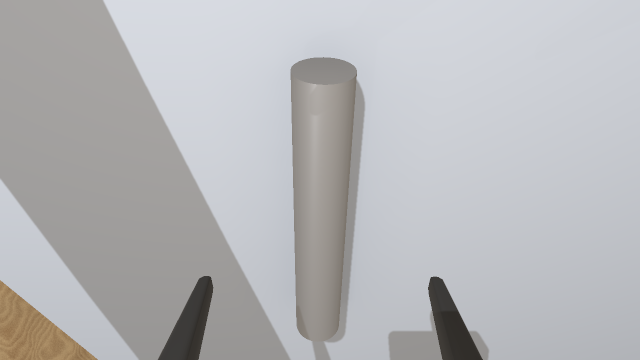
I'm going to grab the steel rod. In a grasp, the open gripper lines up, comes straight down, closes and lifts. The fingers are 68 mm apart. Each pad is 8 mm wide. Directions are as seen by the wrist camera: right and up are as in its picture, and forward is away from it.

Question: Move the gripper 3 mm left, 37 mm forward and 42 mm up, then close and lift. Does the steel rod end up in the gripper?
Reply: No.

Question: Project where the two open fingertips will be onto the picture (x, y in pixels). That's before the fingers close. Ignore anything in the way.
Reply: (226, 156) and (399, 156)

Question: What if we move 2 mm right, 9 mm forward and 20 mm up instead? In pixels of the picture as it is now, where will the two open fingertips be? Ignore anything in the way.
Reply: (224, 217) and (428, 218)

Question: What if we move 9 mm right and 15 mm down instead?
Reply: (241, 329) and (458, 329)

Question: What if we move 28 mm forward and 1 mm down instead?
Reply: (230, 268) and (410, 269)

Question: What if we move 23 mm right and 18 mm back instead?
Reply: (280, 297) and (529, 298)

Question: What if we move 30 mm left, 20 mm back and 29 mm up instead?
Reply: (81, 193) and (334, 194)

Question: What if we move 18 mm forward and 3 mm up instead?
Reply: (224, 261) and (416, 262)

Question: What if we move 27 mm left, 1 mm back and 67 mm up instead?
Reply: (124, 67) and (342, 68)
